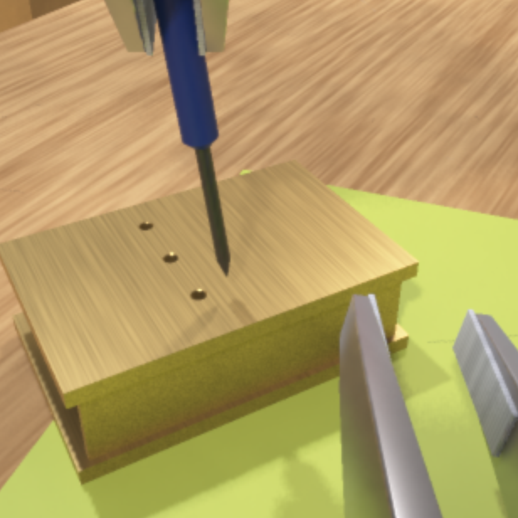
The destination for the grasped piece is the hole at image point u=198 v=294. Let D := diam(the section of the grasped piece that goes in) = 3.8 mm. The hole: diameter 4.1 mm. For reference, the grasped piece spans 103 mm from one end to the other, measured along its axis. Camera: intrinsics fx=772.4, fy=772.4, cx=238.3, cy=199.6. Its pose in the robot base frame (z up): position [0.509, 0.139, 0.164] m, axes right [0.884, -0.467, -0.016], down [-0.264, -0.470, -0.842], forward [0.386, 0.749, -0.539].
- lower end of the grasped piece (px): [226, 276]
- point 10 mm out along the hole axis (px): [196, 264]
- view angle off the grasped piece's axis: 53°
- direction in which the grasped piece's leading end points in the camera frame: [0.14, 0.84, 0.52]
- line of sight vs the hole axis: 51°
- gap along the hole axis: 5.9 mm
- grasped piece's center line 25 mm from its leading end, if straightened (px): [224, 195]
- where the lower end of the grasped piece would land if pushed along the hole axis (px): [227, 293]
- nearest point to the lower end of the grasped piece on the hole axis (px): [197, 277]

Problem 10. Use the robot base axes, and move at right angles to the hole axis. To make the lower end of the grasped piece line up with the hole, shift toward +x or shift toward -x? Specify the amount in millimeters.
-x, 6.9 mm

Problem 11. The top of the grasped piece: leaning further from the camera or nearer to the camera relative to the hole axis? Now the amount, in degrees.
further, 1°

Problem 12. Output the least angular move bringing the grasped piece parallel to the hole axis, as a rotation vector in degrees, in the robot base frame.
[4, 6, 0]

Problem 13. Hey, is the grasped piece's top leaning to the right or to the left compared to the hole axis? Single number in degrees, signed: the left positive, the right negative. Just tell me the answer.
7

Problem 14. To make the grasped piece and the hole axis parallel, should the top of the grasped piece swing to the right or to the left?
right

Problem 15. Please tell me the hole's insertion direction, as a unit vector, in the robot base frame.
[0.00, 0.00, -1.00]
